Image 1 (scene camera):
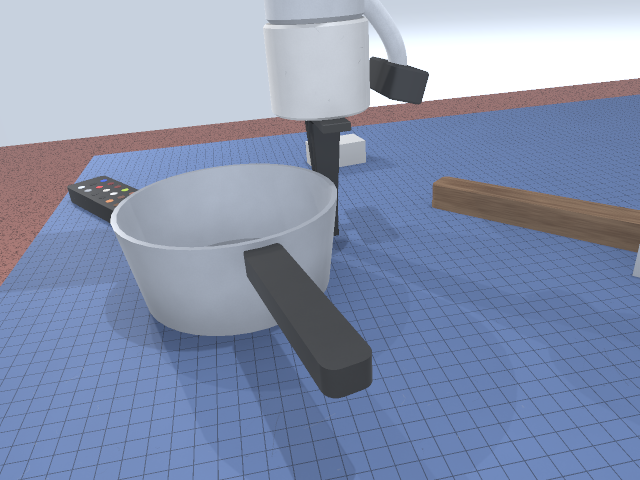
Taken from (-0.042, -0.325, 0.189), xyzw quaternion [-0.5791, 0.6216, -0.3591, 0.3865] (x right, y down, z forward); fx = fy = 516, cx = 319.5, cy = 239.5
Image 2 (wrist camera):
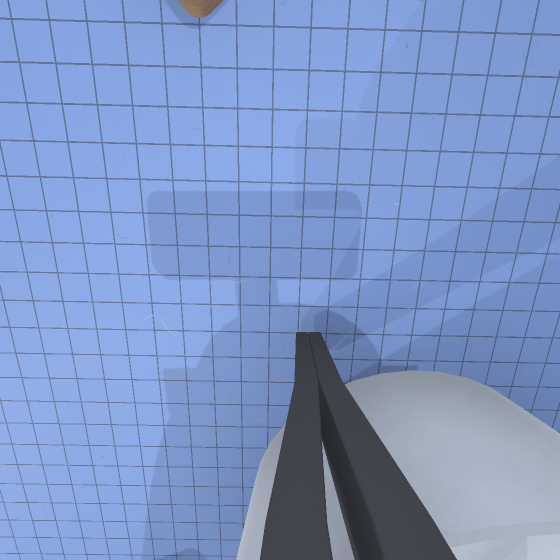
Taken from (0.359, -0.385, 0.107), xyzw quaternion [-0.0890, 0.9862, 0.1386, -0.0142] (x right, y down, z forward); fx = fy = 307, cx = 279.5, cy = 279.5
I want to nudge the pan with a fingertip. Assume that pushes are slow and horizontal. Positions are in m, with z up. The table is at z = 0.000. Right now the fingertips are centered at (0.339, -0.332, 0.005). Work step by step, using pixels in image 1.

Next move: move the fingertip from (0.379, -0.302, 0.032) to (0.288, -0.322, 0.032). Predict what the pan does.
Center of mass: (237, 255)
Path: (291, 188) to (315, 231)
Looking along the push, its line passes 0.057 m left of the center of mass.
Pushing on the left turns it clockwise.
Answer: It slides, and turns clockwise by about 30° (seen from above).
